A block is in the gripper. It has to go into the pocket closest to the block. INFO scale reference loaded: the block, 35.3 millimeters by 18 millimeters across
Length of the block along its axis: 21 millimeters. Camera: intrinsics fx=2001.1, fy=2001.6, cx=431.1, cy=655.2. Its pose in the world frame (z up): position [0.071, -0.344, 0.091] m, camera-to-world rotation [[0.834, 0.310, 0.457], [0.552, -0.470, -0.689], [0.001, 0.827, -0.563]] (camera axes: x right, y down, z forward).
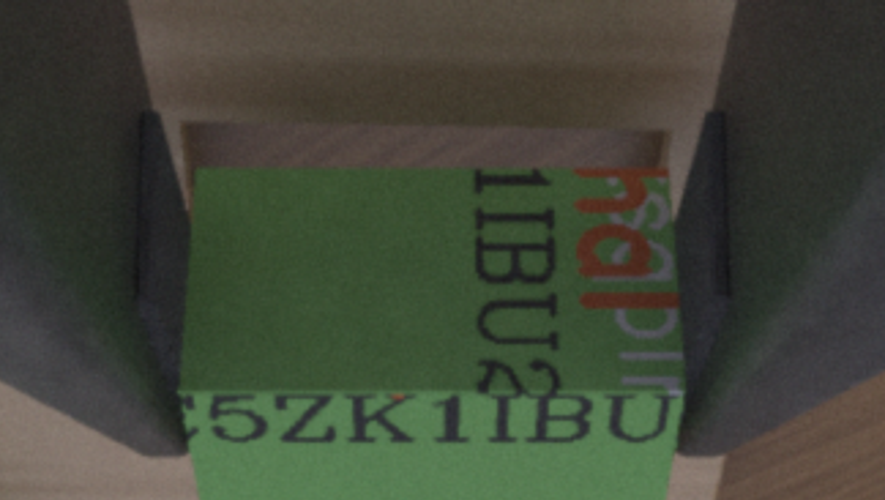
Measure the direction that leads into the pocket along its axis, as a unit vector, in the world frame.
[0.00, 0.00, -1.00]

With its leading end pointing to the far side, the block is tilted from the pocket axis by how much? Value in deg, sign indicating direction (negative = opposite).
-5

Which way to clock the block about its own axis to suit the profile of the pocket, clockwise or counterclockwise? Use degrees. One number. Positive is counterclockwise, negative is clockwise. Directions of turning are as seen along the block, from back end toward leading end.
-1

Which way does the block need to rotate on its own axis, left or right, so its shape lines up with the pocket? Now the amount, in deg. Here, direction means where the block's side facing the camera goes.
1 degree right

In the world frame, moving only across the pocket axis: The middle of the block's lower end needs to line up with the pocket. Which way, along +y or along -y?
-y

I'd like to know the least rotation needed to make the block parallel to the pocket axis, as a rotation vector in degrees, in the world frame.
[-4, -3, 0]

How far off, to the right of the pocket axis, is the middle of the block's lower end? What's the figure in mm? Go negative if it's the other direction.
0.7

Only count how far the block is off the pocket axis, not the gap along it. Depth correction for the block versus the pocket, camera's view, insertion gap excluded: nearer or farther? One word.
farther
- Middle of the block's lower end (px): (432,247)
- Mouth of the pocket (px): (424,228)
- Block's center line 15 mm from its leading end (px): (432,401)
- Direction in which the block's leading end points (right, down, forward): [0.00, -0.87, 0.49]
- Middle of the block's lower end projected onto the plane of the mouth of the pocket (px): (432,160)
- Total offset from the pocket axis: 7.6 mm
